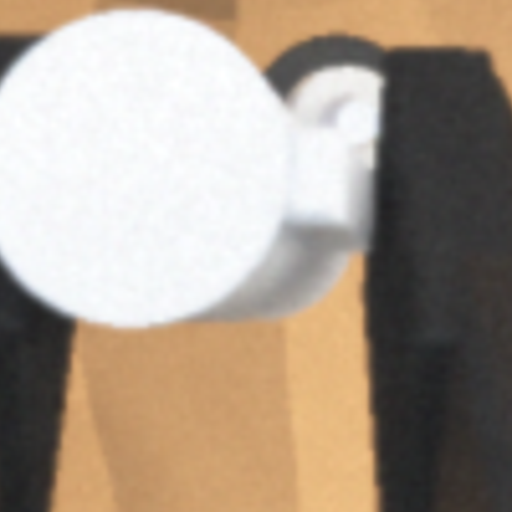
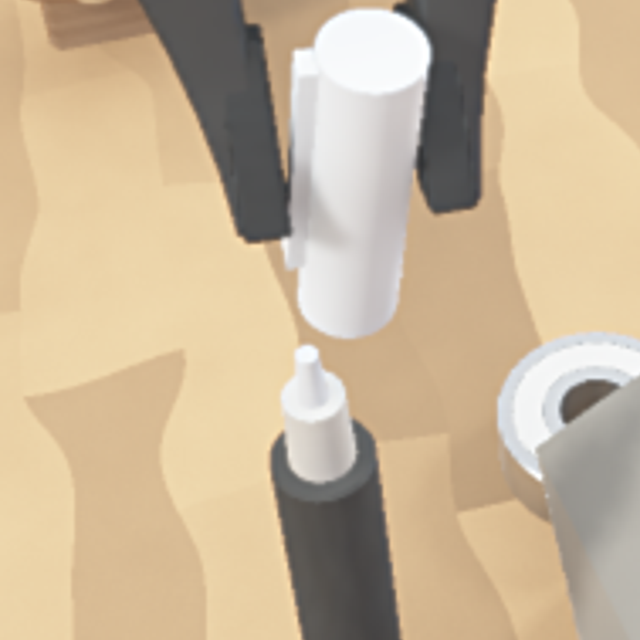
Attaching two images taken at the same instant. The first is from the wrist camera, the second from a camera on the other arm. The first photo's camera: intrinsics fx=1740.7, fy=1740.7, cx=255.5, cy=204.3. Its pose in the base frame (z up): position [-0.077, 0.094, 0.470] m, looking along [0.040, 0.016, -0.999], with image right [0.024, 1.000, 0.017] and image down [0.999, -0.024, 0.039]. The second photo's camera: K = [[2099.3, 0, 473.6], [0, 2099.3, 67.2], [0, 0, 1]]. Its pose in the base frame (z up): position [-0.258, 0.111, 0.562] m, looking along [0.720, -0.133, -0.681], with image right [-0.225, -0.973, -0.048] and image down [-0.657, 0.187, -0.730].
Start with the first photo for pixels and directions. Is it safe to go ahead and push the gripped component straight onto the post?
Not yet. Swing the gripped component's rear end 8° to the right and 6° toward the bottom of the picture, pivoting on its leading end. Shift the gripped component 6.8 mm to the right and 7.2 mm toward the top of the picture. Then push it straight on.
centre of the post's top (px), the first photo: (357, 123)
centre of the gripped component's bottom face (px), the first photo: (261, 225)
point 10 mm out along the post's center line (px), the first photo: (368, 122)
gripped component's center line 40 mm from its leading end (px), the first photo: (167, 183)
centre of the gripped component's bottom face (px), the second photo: (347, 298)
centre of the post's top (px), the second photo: (306, 354)
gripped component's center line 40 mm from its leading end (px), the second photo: (367, 101)
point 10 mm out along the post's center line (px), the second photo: (298, 305)
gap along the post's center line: 1.2 mm
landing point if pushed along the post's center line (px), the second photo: (348, 304)
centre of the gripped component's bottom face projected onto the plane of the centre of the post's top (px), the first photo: (261, 224)

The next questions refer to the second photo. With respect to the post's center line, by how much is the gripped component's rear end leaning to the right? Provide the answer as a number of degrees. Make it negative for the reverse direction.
8
